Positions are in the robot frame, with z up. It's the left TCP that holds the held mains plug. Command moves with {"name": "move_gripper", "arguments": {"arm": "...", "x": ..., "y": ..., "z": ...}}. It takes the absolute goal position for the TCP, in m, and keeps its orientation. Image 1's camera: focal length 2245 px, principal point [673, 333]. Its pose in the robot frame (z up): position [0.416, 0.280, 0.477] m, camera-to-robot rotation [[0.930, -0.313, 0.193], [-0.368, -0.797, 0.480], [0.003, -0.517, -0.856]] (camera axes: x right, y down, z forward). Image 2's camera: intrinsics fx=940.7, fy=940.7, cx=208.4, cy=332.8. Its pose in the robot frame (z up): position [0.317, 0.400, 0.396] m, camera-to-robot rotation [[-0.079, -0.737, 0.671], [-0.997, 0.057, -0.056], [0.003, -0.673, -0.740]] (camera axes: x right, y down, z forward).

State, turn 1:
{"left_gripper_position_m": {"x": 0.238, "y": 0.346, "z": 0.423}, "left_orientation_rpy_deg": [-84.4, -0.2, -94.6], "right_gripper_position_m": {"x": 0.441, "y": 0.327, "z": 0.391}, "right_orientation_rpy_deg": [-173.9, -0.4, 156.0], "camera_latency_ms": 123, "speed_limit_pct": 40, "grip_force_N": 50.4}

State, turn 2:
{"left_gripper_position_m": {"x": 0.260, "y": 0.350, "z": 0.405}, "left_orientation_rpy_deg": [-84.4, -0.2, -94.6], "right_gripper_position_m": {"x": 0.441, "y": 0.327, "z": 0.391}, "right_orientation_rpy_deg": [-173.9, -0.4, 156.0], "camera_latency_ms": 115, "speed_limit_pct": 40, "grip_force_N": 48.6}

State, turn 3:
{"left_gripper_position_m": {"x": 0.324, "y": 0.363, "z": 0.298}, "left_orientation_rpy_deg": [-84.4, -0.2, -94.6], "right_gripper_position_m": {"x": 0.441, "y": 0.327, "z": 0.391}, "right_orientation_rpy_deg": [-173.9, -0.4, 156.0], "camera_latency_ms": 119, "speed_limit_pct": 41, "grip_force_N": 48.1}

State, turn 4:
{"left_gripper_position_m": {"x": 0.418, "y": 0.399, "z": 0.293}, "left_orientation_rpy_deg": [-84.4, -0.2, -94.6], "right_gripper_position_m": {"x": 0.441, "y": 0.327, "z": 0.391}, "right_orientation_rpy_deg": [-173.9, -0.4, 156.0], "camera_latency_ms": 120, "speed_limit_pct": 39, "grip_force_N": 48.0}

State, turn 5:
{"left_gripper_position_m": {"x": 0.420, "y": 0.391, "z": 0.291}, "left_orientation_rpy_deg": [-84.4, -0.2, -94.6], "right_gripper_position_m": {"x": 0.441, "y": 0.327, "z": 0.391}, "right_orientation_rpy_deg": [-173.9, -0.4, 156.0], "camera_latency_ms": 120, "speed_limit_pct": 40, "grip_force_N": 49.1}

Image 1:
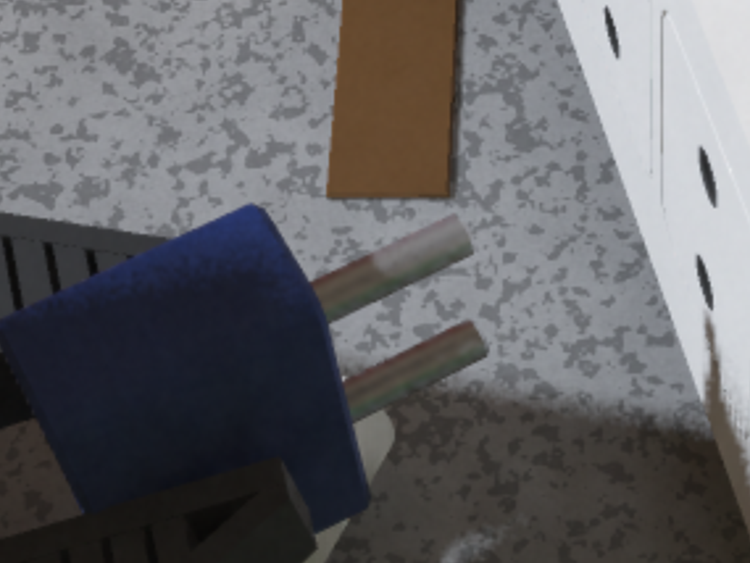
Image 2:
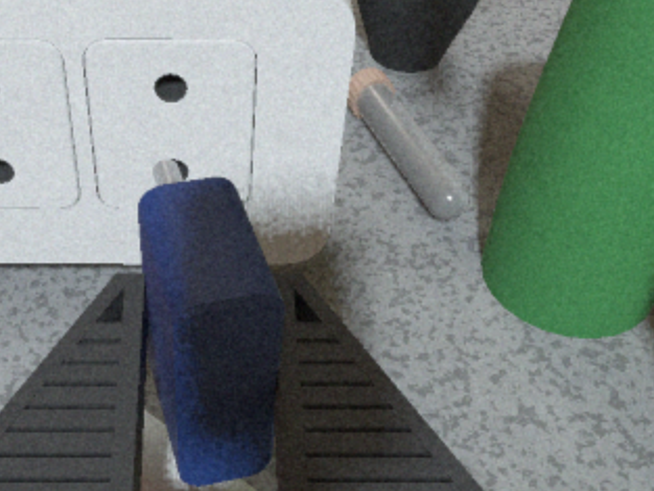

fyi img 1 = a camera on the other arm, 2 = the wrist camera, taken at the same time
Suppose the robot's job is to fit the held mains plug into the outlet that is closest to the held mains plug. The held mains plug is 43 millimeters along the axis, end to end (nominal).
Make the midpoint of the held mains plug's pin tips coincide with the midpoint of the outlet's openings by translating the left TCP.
{"name": "move_gripper", "arguments": {"arm": "left", "x": 0.444, "y": 0.389, "z": 0.291}}

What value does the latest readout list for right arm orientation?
[-173.9, -0.4, 156.0]

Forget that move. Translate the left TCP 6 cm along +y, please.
{"name": "move_gripper", "arguments": {"arm": "left", "x": 0.420, "y": 0.451, "z": 0.291}}
